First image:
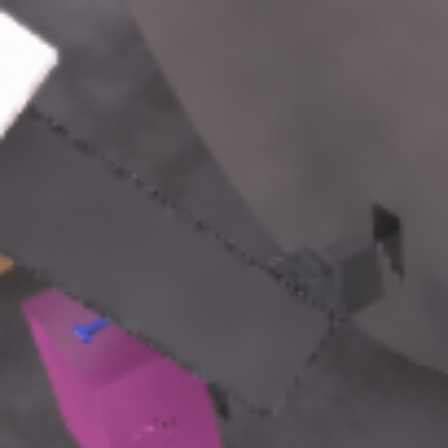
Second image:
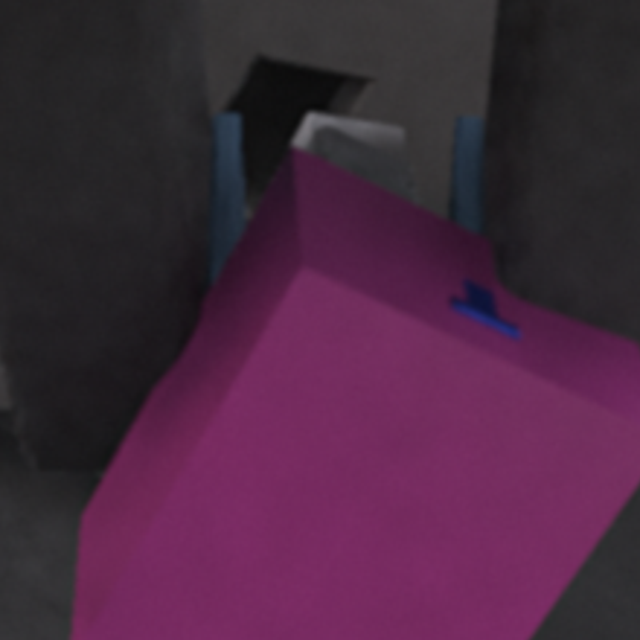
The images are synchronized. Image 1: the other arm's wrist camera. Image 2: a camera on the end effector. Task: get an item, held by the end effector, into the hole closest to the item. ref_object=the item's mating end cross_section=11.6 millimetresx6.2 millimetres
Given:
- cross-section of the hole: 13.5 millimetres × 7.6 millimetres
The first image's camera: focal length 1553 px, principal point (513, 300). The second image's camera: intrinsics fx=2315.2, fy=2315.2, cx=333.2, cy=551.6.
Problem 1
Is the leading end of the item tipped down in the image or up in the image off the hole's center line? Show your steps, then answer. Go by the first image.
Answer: Leading end at (370, 259)
30 mm back along its center line: (195, 350)
If it were straight, that would be at (192, 343)
The difference has a component of 7.2 px down in the image
At about 6.96 px/mm, that's 7.2 / 6.96 = 1.0 mm
Its tail end leans asin(1.0 / 30) = 2° that way, so its leading end points up in the image
Answer: Up
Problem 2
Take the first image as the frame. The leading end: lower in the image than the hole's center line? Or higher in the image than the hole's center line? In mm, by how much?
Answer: Lower, 1.9 mm
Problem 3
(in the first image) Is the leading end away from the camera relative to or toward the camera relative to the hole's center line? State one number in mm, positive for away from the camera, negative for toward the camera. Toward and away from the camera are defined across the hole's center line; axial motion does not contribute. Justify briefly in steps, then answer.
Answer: The first image: leading end at (370, 259), hole at (387, 237)
The second image: leading end at (322, 175), hole at (274, 136)
Let g be the gap along the axis, d the offset away from the first image's camera, and s the offset downward in the first image
s ≈ 1.9 mm
In the first image it looks 3.8 mm out along the axis: 0.93 g + 0.36 d = 3.8
In the second image it looks 3.3 mm across the axis (right is positive): -0.96 d + 0.28 s = 3.3
Solving: g = 5.2 mm, d = -2.9 mm
Answer: -2.9
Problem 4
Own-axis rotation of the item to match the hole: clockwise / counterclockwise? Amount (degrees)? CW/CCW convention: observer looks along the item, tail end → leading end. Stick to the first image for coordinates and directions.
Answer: Clockwise, 3°
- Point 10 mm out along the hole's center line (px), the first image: (331, 263)
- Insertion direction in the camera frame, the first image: [0.81, -0.42, 0.41]
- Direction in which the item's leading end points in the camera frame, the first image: [0.79, -0.45, 0.41]
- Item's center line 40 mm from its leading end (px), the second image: (353, 471)
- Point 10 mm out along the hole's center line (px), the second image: (276, 190)
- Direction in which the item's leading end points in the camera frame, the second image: [-0.05, -0.55, 0.84]
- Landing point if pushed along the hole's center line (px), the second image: (320, 148)
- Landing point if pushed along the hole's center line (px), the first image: (398, 245)
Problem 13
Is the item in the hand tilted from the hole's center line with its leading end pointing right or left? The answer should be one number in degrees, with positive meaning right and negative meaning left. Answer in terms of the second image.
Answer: -1
